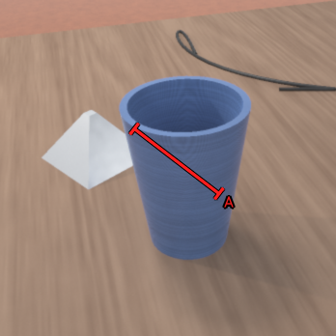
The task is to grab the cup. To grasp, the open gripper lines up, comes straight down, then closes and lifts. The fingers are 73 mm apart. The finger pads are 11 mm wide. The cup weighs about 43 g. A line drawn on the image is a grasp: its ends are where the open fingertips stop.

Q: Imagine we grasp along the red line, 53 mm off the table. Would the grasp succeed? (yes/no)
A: yes
